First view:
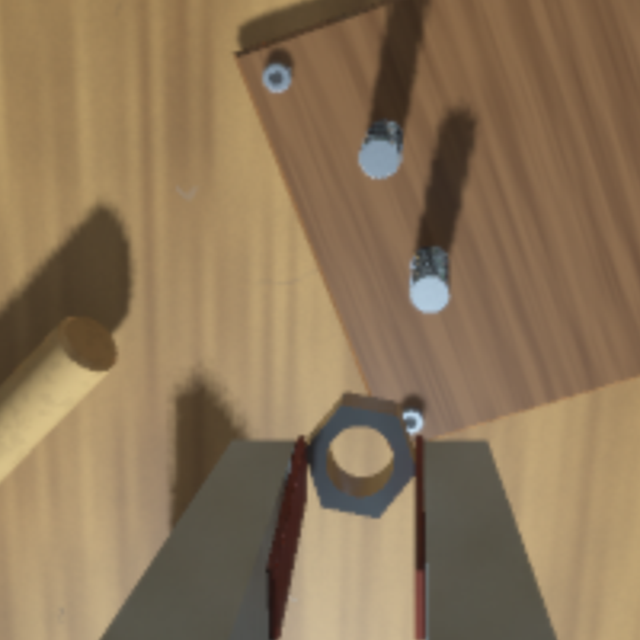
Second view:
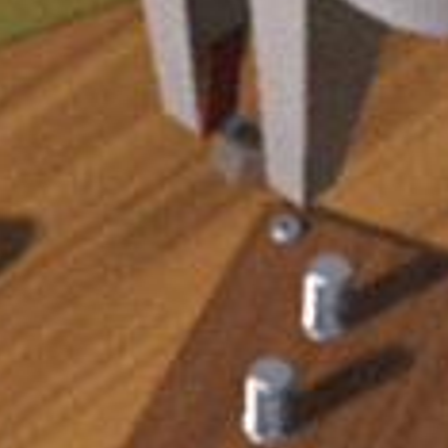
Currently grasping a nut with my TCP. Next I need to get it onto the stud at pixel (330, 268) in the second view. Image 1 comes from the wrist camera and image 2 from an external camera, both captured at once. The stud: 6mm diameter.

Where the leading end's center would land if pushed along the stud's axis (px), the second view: [236, 347]

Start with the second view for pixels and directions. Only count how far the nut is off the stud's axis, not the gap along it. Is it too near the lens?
Yes

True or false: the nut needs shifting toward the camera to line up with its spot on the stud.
False

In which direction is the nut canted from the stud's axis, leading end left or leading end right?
Left

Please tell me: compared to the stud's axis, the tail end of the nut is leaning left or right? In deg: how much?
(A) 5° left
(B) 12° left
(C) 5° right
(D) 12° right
D
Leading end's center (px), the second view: [248, 169]
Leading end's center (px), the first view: [363, 443]
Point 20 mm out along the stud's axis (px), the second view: [339, 167]
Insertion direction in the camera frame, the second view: [-0.03, 0.57, 0.82]
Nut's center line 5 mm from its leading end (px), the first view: [359, 461]
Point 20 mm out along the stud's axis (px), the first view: [367, 206]
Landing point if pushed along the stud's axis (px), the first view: [384, 293]
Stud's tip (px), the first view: [379, 158]
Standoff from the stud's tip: 34.5 mm

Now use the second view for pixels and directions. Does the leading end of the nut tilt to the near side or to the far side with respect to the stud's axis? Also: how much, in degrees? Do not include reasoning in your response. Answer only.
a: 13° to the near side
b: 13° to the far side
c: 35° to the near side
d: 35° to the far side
a

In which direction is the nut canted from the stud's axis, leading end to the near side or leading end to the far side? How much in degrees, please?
13° to the near side
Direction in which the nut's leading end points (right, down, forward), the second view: [-0.25, 0.70, 0.67]
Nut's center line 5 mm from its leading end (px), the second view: [258, 138]
